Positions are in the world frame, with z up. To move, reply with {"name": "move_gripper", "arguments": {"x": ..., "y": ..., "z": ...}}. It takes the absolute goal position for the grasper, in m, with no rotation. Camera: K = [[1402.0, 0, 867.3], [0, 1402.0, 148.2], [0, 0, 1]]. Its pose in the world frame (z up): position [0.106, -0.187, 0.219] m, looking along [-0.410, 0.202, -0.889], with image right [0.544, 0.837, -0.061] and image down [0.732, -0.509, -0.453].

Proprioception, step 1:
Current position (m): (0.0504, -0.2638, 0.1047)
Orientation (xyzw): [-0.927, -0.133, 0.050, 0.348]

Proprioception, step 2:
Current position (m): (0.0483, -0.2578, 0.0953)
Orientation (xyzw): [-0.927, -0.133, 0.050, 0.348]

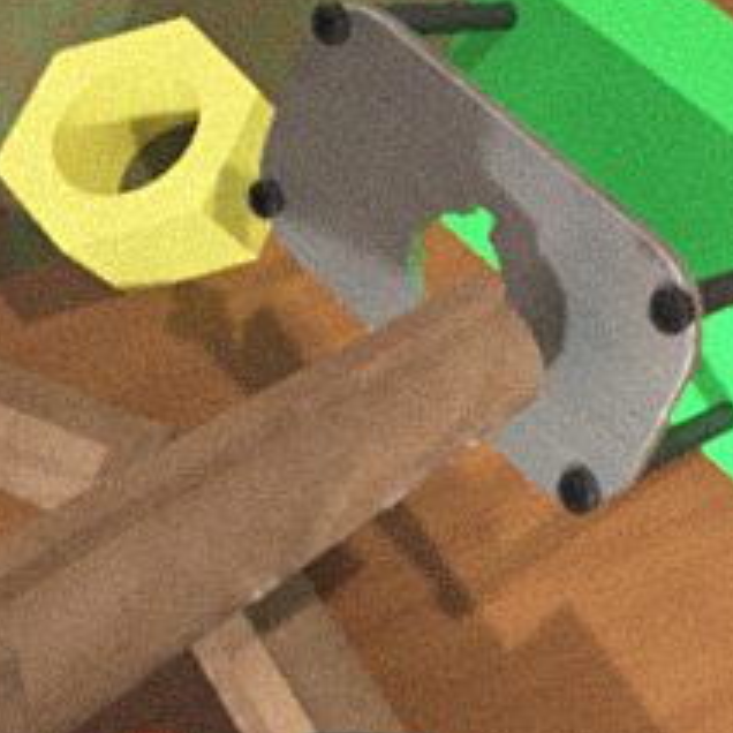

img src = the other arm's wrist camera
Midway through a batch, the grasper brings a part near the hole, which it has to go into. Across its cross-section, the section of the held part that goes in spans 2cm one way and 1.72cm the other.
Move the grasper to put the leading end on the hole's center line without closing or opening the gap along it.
{"name": "move_gripper", "arguments": {"x": 0.0329, "y": -0.2636, "z": 0.0942}}
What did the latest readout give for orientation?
[-0.927, -0.133, 0.050, 0.348]
